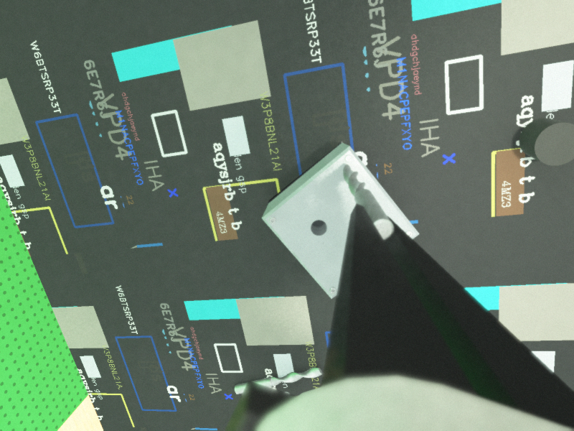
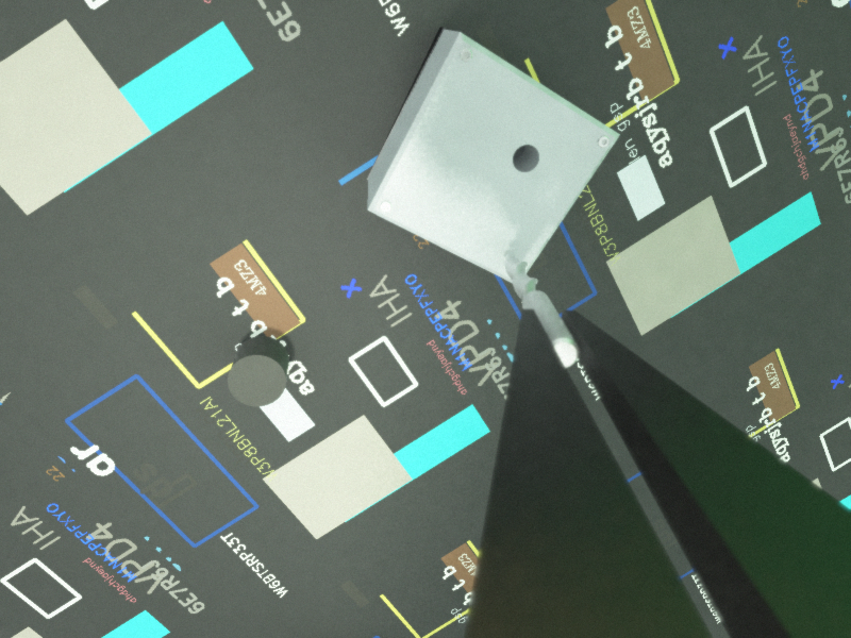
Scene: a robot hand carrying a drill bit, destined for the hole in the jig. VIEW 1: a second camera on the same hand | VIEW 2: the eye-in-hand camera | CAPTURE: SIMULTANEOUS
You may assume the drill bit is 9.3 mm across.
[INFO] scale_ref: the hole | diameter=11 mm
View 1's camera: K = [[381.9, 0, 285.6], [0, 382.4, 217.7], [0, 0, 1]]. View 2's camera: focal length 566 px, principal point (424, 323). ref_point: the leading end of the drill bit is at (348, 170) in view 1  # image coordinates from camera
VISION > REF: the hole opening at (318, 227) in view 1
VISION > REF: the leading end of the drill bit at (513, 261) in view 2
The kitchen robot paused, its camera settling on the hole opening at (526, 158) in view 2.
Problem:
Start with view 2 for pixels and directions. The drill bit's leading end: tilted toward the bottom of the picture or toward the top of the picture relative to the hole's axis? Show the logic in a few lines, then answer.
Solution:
Leading end at (513, 261)
50 mm back along its center line: (534, 300)
If it were straight, that would be at (545, 315)
The difference has a component of 15.3 px toward the top of the picture
At about 2.57 px/mm, that's 15.3 / 2.57 = 6.0 mm
Its rear end leans asin(6.0 / 50) = 7° that way, so its leading end points toward the bottom of the picture
Answer: Down
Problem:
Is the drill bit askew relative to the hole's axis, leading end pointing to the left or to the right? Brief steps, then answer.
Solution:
Leading end at (513, 261)
50 mm back along its center line: (534, 300)
If it were straight, that would be at (545, 315)
The difference has a component of 12.4 px to the left
At about 2.81 px/mm, that's 12.4 / 2.81 = 4.4 mm
Its rear end leans asin(4.4 / 50) = 5° that way, so its leading end points to the right
Answer: Right
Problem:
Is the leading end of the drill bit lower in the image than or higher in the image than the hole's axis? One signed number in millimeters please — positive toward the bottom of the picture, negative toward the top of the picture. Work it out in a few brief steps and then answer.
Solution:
Leading end at (513, 261), hole at (526, 158)
Gap along the axis ≈ 4.7 mm
Pushed straight in, it lands at (511, 257)
Its miss has a component of 99.1 px toward the bottom of the picture
Scale that way ≈ 2.33 px/mm
Offset = 99.1 / 2.33 = 42.5 mm
Answer: 42.5
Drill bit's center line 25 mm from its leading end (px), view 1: (354, 181)
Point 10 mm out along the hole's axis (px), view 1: (319, 231)
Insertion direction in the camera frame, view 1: [0.05, -0.23, 0.97]
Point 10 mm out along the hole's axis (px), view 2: (532, 164)
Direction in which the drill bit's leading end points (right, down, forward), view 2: [0.01, -0.37, 0.93]
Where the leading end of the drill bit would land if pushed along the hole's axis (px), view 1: (347, 170)
